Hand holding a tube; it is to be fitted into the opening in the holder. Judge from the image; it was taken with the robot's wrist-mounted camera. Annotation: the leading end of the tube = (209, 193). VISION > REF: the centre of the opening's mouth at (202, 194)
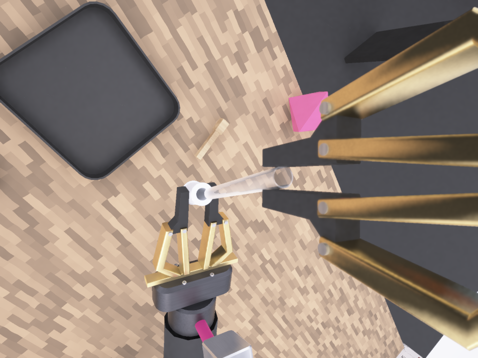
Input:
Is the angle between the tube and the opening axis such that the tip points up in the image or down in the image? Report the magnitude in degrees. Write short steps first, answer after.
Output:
Tip at (209, 193)
50 mm back along its center line: (224, 190)
If it were straight, that would be at (230, 196)
The difference has a component of 5.4 px up in the image
At about 1.28 px/mm, that's 5.4 / 1.28 = 4.2 mm
Its rear end leans asin(4.2 / 50) = 5° that way, so its tip points down in the image
Answer: 5° down
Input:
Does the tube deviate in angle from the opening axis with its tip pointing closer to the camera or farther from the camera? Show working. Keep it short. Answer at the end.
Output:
Tip at (209, 193)
50 mm back along its center line: (224, 190)
If it were straight, that would be at (230, 196)
The difference has a component of 6.6 px closer to the camera
At about 1.18 px/mm, that's 6.6 / 1.18 = 5.6 mm
Its rear end leans asin(5.6 / 50) = 6° that way, so its tip points farther from the camera
Answer: Farther
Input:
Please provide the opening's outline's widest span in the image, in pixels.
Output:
13
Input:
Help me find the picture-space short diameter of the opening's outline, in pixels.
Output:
12
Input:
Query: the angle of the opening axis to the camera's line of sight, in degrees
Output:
18
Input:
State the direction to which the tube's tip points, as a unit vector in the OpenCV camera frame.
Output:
[-0.33, 0.09, 0.94]
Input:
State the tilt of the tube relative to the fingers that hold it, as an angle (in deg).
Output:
12
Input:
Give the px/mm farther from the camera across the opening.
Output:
1.0
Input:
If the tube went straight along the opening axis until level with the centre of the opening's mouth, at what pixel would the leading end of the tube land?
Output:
(202, 192)
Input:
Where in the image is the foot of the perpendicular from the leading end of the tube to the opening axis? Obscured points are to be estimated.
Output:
(209, 195)
